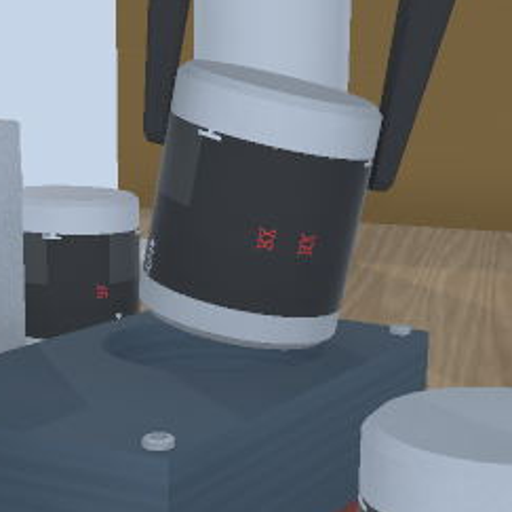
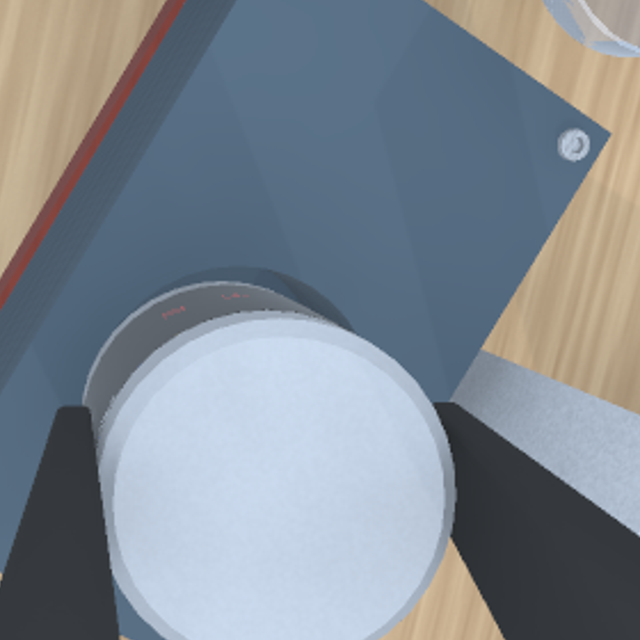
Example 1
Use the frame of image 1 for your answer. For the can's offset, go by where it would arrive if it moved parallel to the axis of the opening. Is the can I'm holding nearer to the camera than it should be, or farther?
It's nearer than it should be.
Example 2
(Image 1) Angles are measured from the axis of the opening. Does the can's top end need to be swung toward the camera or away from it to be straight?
The top end needs to be swung away from the camera.
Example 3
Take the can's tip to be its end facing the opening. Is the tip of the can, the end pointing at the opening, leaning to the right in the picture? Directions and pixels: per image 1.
No
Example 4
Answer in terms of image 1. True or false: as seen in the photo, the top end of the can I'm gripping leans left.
False
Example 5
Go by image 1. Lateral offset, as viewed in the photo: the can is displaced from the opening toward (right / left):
Right
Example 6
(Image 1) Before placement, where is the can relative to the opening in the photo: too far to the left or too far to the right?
It's too far to the right.
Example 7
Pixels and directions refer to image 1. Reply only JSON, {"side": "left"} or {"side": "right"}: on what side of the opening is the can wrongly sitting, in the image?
{"side": "right"}
